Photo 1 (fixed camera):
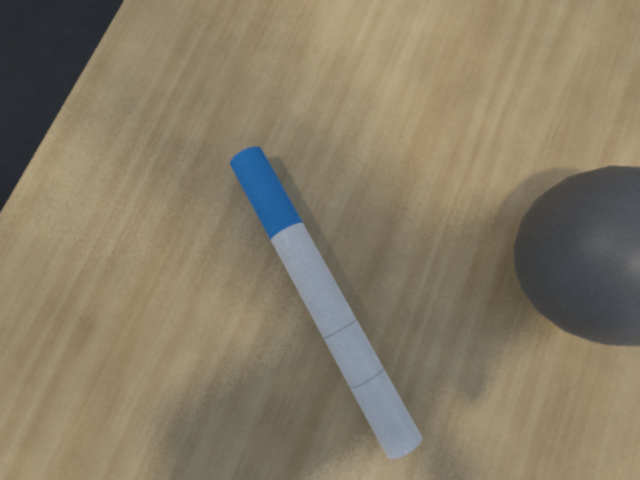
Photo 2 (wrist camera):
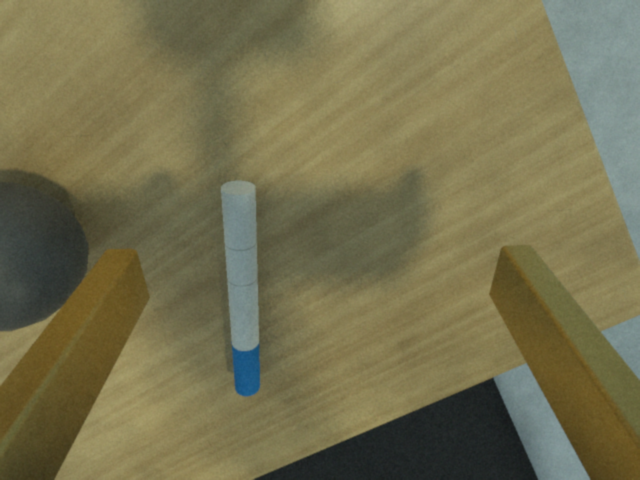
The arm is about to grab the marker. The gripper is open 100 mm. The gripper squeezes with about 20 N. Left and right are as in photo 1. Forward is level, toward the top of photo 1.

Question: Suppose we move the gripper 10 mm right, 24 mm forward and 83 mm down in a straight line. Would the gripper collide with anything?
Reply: No.
